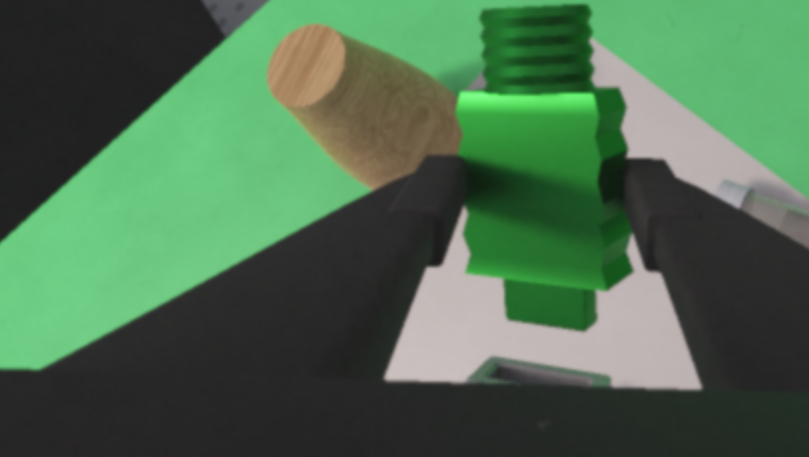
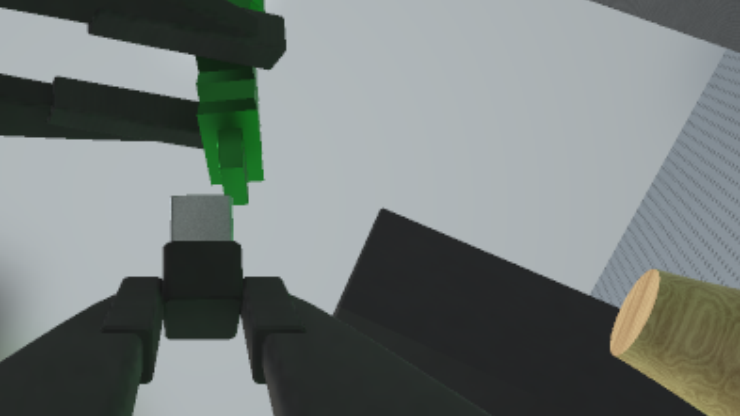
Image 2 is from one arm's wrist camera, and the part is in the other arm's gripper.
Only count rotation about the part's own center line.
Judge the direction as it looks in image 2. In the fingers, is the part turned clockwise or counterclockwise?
counterclockwise
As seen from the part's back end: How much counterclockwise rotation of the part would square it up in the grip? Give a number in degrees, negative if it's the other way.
28
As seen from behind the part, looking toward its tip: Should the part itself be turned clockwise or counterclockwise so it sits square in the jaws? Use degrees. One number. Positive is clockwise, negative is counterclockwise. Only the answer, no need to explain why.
-28
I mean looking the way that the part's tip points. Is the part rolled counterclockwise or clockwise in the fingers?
clockwise
